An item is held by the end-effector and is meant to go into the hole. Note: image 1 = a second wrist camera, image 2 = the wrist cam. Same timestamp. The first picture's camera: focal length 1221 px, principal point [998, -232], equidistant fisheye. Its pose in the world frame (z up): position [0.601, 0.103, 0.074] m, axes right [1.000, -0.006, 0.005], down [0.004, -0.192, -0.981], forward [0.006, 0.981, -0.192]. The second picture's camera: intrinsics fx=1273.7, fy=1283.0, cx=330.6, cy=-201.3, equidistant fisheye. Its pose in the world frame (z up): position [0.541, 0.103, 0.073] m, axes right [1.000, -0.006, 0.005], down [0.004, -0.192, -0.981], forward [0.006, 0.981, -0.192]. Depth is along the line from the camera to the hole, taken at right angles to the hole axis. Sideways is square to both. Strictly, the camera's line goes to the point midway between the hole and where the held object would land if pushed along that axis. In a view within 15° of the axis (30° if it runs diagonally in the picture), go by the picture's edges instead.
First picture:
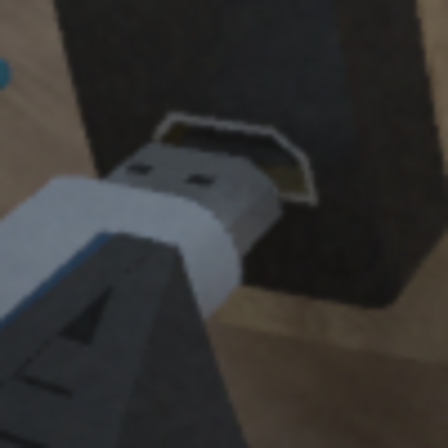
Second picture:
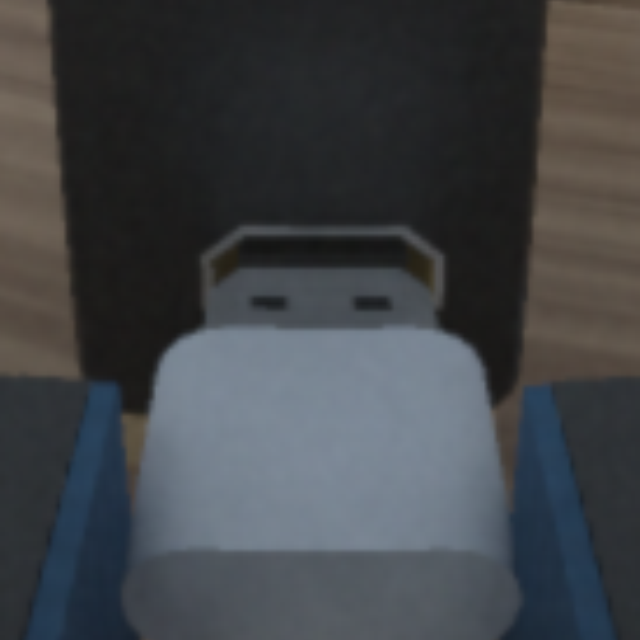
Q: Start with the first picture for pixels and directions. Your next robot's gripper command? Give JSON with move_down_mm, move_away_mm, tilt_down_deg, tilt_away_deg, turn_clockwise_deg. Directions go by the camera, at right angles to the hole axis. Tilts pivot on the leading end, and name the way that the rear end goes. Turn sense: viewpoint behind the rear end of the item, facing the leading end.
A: {"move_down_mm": 0.2, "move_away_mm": -0.1, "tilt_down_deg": 0, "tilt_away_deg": 0, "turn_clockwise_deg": 0}
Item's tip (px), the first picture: [205, 174]
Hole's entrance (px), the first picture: [229, 156]
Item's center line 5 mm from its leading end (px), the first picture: [171, 205]
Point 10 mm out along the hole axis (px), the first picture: [162, 216]
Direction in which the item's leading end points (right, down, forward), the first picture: [-0.01, -0.19, 0.98]
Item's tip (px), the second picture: [320, 295]
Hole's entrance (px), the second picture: [323, 268]
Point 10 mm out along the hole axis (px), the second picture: [323, 357]
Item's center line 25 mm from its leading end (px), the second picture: [320, 577]
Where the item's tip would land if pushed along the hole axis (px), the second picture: [320, 267]
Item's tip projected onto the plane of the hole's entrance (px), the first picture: [227, 154]
